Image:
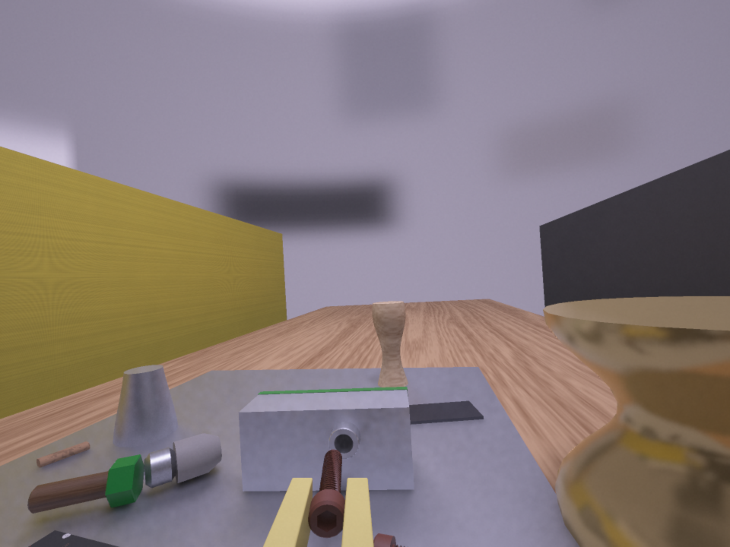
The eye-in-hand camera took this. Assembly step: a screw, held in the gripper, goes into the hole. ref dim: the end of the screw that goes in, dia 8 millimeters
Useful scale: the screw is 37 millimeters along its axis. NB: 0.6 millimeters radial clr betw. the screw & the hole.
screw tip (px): (333, 458)
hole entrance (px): (343, 443)
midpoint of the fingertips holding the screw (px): (329, 499)
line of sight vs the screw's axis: 29°
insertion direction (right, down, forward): [0.08, 0.01, 1.00]
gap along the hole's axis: 15.0 mm
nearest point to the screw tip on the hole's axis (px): (338, 460)
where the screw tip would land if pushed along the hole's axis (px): (338, 441)
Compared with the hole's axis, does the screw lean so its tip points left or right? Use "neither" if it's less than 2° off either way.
left
